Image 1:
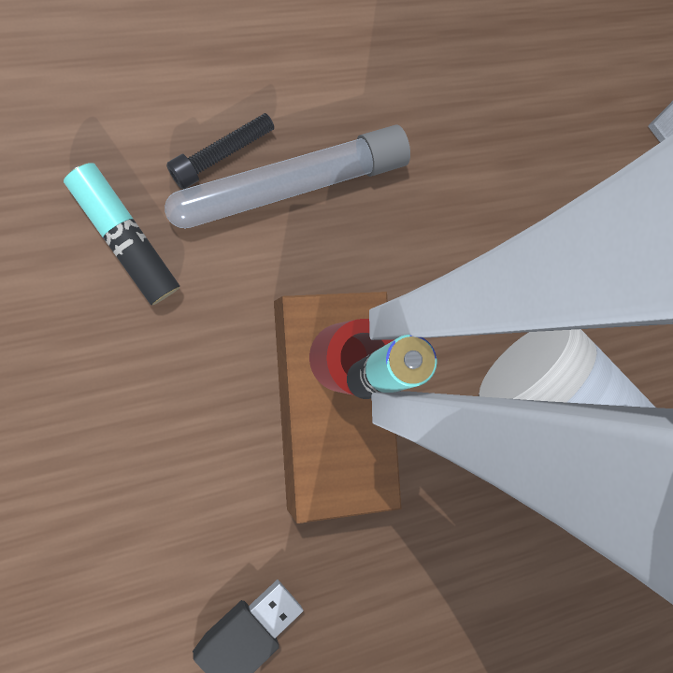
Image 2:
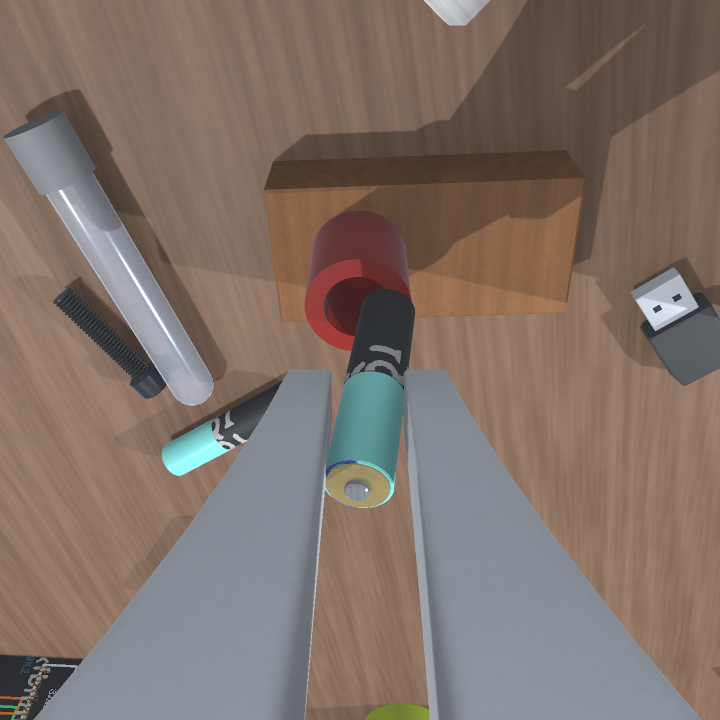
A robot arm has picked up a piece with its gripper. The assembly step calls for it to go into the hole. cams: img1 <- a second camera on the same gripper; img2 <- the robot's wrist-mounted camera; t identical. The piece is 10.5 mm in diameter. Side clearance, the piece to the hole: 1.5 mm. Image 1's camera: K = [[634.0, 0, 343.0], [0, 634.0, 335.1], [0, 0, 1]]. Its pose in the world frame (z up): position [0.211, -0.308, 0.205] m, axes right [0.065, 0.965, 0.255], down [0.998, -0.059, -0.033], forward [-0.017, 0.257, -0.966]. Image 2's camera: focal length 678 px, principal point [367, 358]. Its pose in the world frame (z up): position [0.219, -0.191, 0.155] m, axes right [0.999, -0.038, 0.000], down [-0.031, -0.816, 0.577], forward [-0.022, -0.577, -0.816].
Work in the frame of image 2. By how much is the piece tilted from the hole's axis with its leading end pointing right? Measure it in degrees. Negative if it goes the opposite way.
7

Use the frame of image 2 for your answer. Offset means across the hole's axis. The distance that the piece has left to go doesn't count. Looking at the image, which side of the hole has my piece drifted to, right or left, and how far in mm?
Right, 5.9 mm

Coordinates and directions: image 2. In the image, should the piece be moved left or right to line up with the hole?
Left

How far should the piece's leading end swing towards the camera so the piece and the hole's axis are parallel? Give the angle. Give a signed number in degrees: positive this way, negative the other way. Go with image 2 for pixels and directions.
-4

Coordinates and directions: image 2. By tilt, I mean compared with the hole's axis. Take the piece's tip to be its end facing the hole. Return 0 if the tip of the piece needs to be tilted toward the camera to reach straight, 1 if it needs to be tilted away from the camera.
1

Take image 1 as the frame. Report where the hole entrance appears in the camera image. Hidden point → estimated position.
[364, 357]

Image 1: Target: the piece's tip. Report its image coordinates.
[365, 379]

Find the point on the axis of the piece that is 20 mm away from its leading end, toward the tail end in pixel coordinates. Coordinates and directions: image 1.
[383, 372]

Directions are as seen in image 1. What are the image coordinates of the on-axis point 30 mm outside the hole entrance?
[403, 357]

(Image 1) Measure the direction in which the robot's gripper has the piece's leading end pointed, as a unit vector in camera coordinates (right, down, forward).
[-0.18, 0.16, 0.97]

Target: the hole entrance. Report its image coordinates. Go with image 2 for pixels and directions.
[358, 307]

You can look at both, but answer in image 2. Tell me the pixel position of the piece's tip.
[388, 310]

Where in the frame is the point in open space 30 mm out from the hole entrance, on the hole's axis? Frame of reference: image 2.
[356, 405]

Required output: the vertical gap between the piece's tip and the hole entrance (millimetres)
0.8

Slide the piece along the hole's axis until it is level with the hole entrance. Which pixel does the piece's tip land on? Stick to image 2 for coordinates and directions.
[388, 308]

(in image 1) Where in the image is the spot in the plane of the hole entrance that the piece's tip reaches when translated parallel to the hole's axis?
[364, 379]

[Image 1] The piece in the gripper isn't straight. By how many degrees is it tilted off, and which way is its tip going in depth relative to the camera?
5°, tip away from the camera

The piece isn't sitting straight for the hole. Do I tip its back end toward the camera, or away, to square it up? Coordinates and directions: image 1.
Away
